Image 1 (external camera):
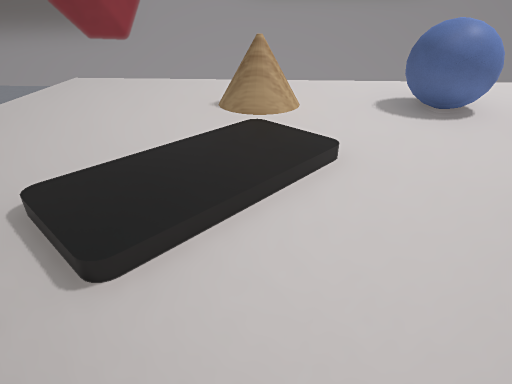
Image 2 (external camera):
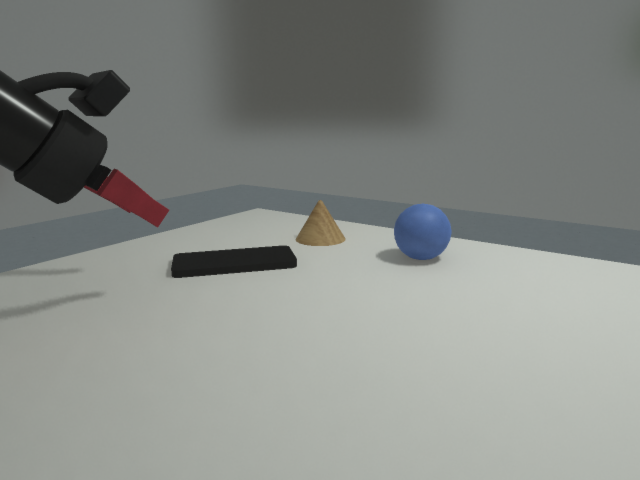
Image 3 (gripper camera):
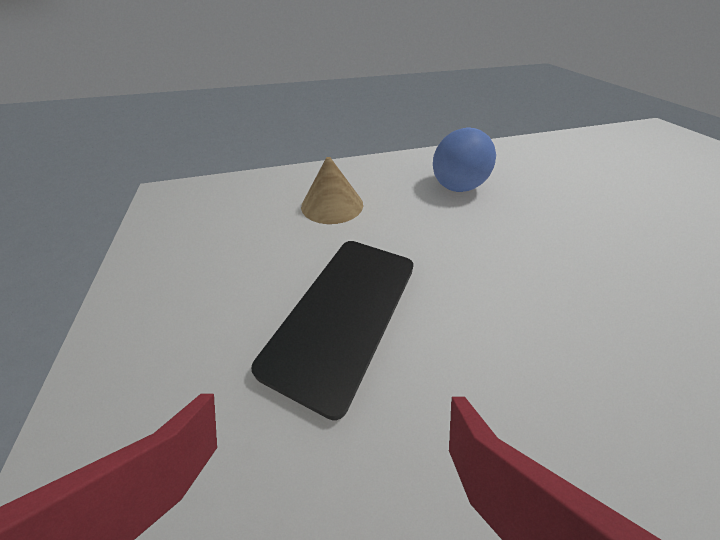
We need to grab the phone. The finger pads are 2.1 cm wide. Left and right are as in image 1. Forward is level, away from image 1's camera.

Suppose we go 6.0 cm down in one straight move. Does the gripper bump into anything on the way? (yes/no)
no
